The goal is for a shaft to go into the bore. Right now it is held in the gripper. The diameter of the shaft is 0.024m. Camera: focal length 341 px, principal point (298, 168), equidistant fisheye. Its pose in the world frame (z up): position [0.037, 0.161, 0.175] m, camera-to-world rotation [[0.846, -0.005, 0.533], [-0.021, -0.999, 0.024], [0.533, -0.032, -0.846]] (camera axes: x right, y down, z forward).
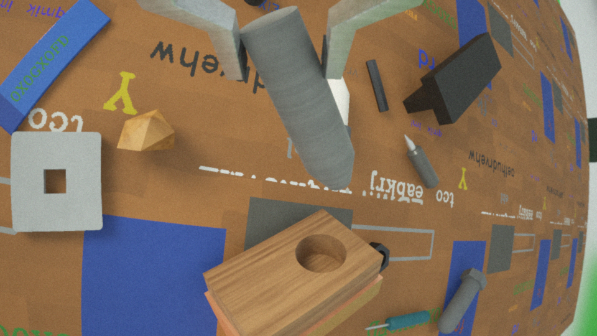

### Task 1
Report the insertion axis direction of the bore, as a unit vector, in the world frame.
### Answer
[0.30, -0.80, -0.52]
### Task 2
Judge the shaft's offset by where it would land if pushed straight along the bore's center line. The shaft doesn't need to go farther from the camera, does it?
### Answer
No, it doesn't.
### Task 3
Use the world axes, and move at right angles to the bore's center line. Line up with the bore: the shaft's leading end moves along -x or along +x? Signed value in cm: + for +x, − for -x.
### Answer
-1.26
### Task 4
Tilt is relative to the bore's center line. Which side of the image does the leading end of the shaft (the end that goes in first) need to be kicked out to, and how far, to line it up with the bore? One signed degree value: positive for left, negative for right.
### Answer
21.6°
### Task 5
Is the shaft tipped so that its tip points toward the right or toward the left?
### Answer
Its tip points toward the right.
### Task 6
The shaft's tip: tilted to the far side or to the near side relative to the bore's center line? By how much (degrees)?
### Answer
far side, 4.9 degrees
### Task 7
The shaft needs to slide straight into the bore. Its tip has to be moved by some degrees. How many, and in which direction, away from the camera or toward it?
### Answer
4.9 degrees, toward the camera.
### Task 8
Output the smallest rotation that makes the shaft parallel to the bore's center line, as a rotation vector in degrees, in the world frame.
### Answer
[8, 13, -16]
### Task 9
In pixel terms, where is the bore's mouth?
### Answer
(321, 252)
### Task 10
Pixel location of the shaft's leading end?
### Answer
(339, 181)
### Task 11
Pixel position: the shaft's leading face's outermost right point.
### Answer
(351, 179)
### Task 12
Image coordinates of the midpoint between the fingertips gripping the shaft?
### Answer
(284, 68)
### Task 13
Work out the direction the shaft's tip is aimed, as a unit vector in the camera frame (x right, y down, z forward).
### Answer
[0.37, 0.74, 0.56]
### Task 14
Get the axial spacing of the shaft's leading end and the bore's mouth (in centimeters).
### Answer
3.65 cm
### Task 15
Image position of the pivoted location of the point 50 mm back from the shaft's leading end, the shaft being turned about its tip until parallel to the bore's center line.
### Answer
(346, 83)
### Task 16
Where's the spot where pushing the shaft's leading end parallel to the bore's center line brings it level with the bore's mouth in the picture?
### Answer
(334, 234)
